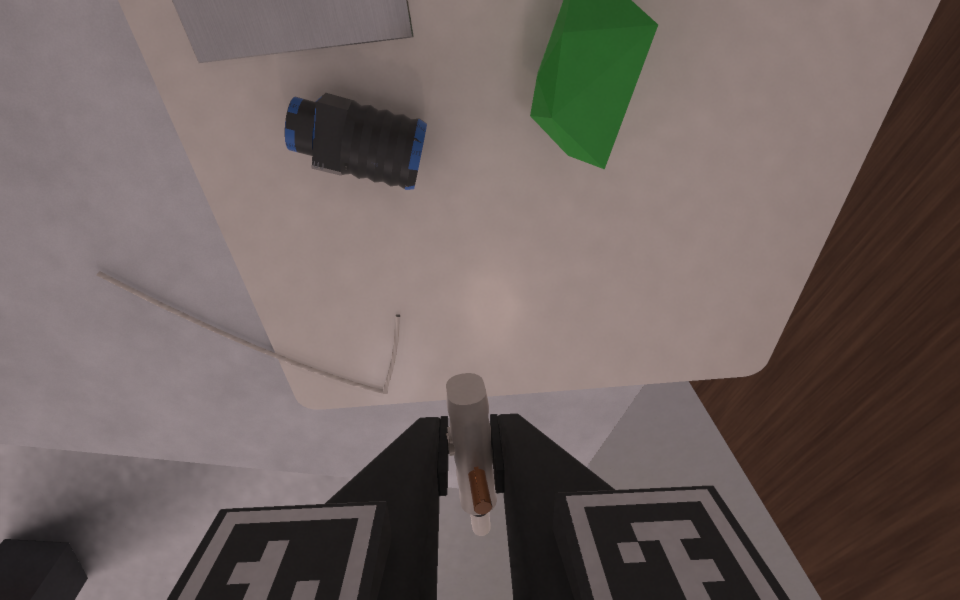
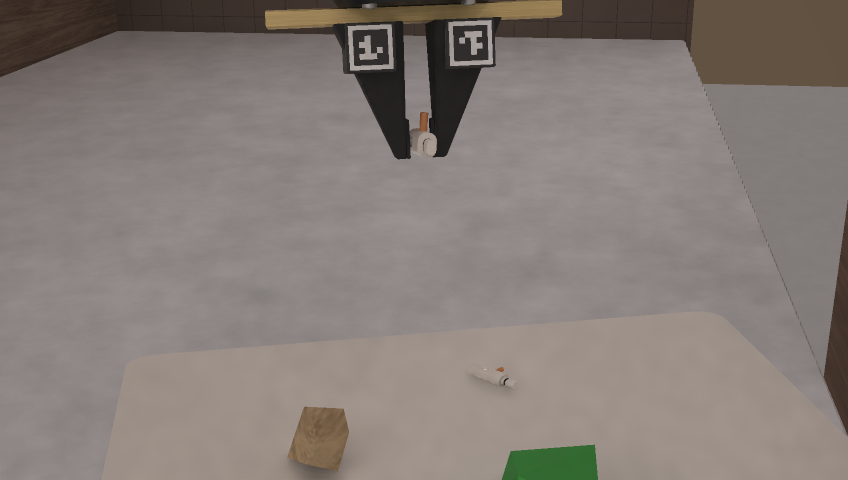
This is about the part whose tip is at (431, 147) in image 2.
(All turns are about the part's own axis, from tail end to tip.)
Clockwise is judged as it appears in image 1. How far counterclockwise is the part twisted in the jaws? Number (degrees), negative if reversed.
6
